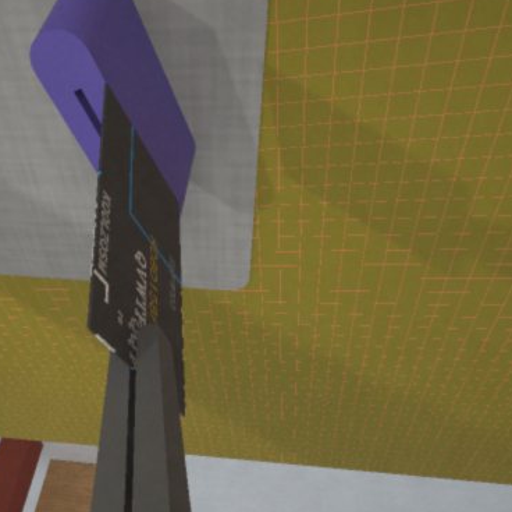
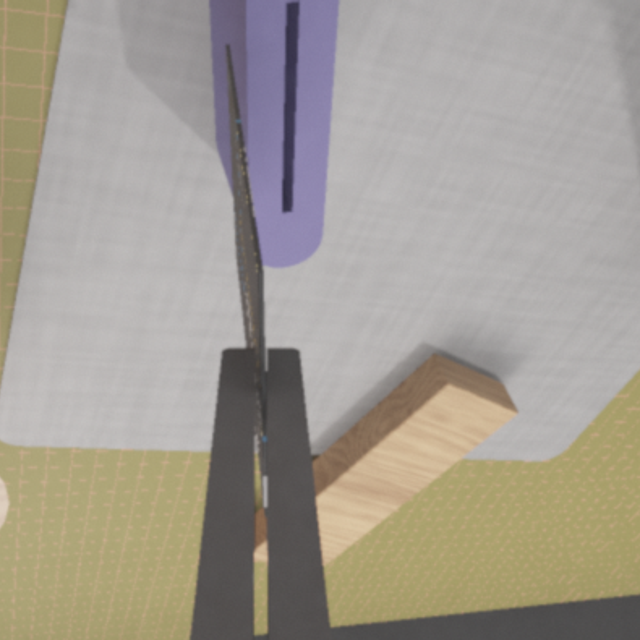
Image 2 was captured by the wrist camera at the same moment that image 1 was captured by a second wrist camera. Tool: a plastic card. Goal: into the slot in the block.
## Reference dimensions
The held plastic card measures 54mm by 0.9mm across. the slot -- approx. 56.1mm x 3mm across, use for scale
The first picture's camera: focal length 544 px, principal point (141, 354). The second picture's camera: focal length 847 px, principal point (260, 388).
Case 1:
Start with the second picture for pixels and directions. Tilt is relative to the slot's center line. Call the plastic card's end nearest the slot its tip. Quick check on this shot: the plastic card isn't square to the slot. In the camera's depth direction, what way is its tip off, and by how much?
Away from the camera, 10°
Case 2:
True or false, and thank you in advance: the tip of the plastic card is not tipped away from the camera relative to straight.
False
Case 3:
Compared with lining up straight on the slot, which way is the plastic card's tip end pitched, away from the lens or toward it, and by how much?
Away from the lens, 10°
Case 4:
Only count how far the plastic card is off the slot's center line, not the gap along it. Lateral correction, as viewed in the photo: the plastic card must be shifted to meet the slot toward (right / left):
Right
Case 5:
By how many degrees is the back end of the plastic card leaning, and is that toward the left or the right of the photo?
5°, toward the left.
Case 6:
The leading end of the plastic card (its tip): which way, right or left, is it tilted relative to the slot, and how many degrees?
Right, 5°
